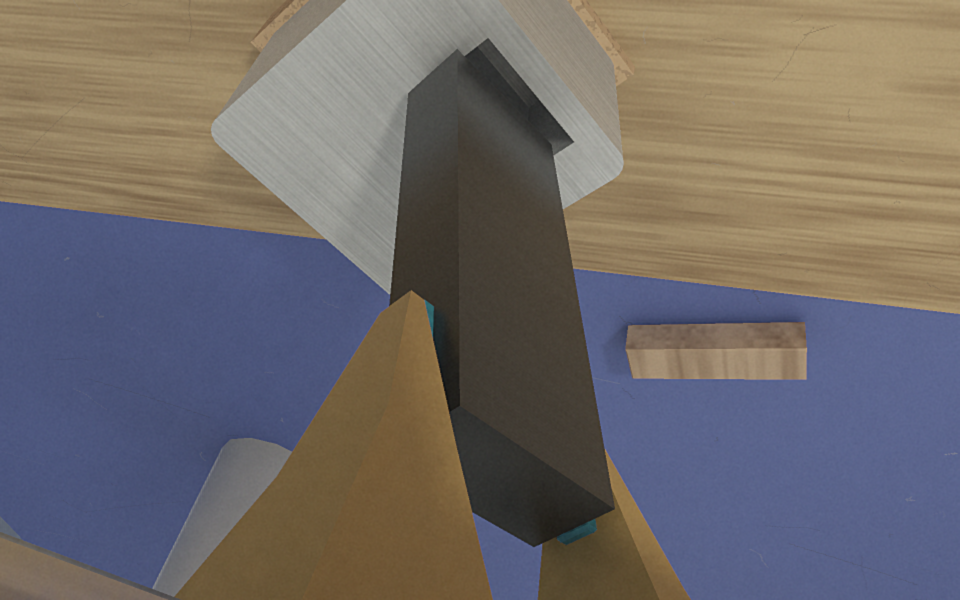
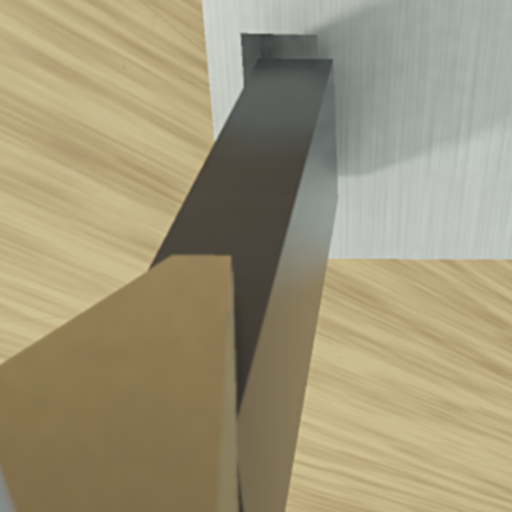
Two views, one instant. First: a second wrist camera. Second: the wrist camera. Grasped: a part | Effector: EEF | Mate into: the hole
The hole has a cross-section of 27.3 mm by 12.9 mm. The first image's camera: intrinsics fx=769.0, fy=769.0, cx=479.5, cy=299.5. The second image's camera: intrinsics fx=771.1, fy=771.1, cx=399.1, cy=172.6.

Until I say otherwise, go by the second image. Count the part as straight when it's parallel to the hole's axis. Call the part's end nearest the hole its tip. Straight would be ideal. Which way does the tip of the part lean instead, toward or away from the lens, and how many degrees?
Away from the lens, 4°
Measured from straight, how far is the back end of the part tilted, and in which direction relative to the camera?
4°, toward the camera
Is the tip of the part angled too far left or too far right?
Too far right
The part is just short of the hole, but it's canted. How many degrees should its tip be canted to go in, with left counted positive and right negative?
+5°
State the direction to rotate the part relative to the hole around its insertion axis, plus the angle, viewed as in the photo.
clockwise, 2°
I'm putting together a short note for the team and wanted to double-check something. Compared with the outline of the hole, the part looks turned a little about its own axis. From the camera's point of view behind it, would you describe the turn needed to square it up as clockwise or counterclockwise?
Clockwise
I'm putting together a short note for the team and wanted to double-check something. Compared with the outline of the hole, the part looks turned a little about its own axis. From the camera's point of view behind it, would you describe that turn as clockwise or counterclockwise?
Counterclockwise
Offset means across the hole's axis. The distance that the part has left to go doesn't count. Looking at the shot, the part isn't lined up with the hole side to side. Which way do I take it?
Left
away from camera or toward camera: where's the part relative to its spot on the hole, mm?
away from camera, 2.6 mm
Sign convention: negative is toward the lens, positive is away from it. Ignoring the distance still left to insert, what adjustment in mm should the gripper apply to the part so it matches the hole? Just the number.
-2.6
